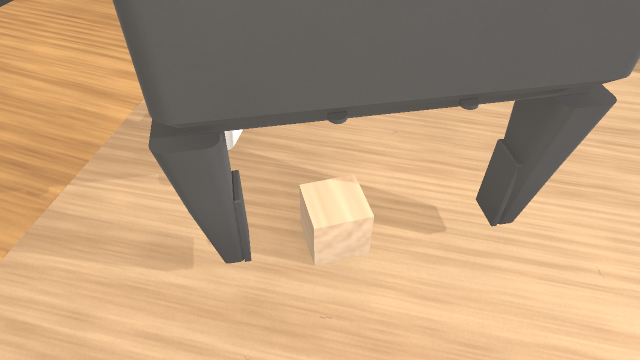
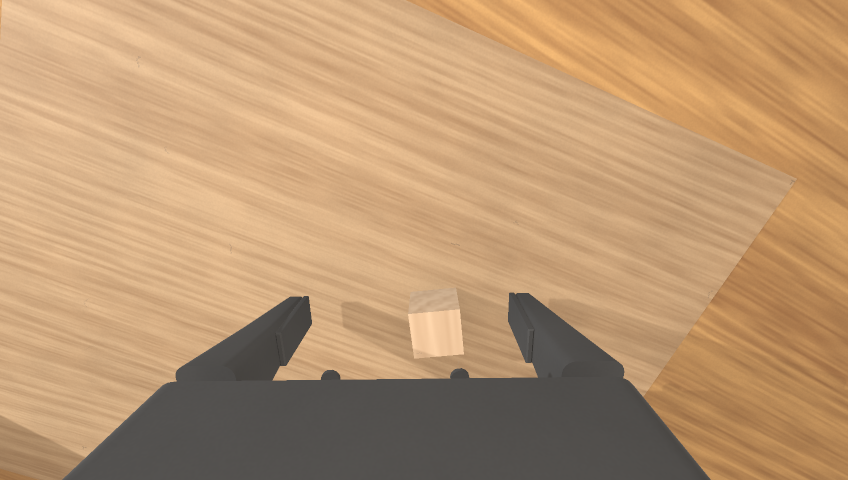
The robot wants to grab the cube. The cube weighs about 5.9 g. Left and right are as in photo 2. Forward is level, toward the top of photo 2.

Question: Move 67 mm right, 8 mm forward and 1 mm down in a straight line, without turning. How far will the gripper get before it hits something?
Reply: About 45 mm
